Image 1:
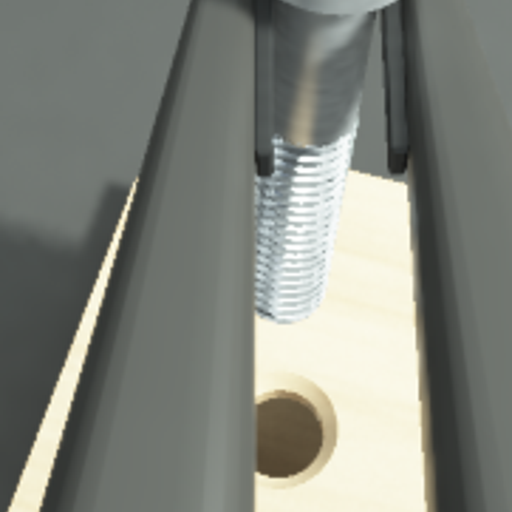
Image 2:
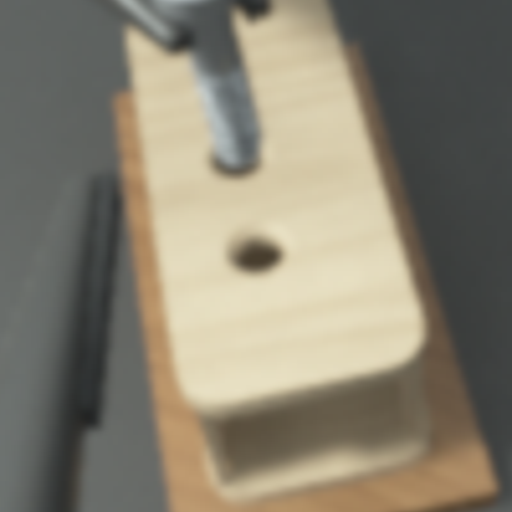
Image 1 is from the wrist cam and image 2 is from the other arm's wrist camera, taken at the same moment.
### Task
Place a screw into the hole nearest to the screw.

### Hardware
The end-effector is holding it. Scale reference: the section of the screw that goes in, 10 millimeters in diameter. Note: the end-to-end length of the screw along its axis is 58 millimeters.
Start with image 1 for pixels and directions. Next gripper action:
Tilt the screw's rear end 5.6° left and 11.6° to the near side, pivoting on its leading end. Shift the screw 0.6 mm left and 4.4 mm to the near side. Then guide it straight in.

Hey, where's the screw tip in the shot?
(281, 288)

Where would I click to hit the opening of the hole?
(279, 429)

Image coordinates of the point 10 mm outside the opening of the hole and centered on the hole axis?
(278, 403)

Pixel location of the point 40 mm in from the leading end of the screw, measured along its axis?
(318, 41)

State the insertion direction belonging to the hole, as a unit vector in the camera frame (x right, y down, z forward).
[-0.02, 0.55, 0.84]

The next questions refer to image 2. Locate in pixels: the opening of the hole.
(258, 248)

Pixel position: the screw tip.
(240, 146)

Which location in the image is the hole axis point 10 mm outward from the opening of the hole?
(252, 218)

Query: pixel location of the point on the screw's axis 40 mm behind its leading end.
(208, 25)

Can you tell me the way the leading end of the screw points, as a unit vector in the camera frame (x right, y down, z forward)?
[0.04, 0.46, 0.89]

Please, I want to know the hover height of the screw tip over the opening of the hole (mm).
36.0 mm

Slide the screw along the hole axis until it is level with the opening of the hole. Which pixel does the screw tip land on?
(265, 263)

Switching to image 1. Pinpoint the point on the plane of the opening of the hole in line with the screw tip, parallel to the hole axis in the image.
(283, 395)

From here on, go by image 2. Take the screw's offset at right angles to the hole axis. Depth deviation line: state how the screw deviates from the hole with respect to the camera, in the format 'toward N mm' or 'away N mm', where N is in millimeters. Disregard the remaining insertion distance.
toward 4.4 mm

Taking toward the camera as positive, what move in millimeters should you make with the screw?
-4.4 mm
